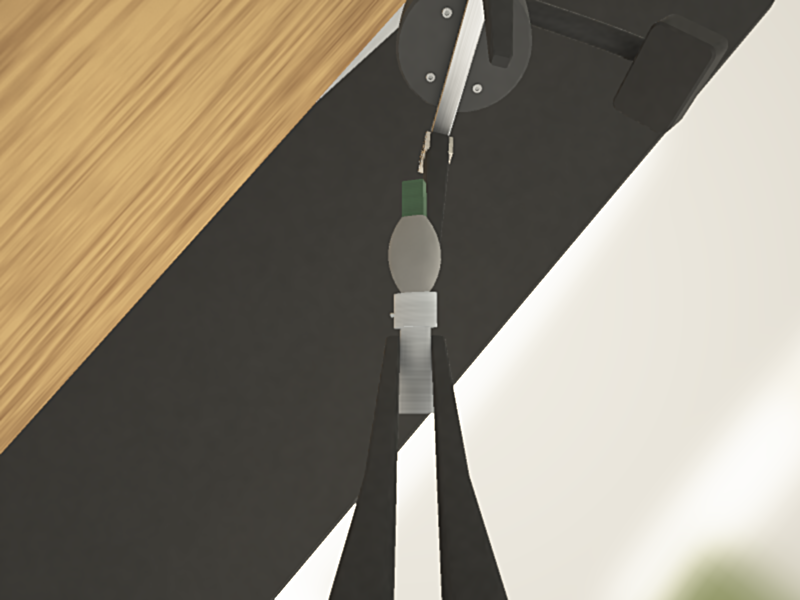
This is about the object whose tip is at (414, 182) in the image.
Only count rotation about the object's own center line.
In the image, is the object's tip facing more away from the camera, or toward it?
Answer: Away
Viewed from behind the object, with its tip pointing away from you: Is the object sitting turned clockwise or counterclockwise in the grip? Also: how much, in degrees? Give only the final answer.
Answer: Counterclockwise, 16°
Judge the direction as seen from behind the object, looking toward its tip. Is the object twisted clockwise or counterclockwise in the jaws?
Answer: Counterclockwise
